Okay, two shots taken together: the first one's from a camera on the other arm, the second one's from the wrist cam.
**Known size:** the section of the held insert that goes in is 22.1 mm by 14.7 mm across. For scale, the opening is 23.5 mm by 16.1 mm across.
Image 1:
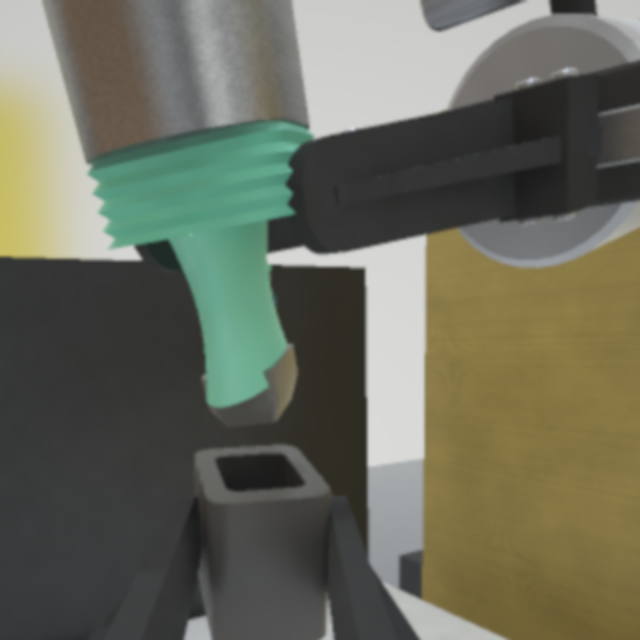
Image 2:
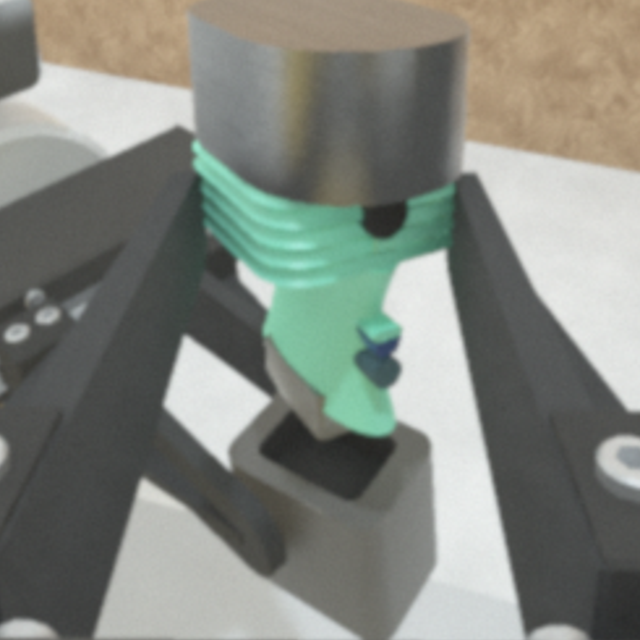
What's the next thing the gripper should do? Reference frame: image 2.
Swing the held insert's back end 6° left and 9° towards the camera, pivoting on its tip. Roll it 25° counterclockwise, as seen from its back end. Shift the held insert 1 mm left and 2 mm away from the camera. Then push it straight in.

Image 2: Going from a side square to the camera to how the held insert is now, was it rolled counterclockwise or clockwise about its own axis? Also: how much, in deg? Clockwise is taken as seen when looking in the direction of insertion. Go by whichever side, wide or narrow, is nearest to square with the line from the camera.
29° counterclockwise

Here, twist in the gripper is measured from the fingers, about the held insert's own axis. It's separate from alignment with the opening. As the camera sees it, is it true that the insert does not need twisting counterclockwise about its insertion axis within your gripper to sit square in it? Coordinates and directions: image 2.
Yes

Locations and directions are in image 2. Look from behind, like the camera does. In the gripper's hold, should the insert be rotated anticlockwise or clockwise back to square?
It should be rotated clockwise by 30 degrees.
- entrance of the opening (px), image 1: (257, 470)
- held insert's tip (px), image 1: (259, 411)
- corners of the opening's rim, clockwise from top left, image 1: (214, 456), (282, 452), (307, 486), (228, 492)
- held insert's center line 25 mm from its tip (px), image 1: (235, 293)
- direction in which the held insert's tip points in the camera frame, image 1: [0.18, 0.90, 0.40]
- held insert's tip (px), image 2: (324, 406)
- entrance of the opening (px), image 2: (326, 446)
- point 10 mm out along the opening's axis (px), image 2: (321, 409)
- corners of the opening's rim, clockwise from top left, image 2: (303, 397), (399, 442), (354, 504), (254, 451)
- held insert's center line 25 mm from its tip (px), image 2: (323, 286)
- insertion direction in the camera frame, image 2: [0.10, 0.87, 0.47]
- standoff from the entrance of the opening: 13 mm
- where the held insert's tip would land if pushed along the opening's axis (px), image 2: (331, 453)
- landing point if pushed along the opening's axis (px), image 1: (260, 467)

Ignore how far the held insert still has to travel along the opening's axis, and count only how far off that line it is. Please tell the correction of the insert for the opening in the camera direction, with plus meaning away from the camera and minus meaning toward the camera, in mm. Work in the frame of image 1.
-2 mm

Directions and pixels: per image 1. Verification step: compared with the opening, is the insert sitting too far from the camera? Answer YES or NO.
YES
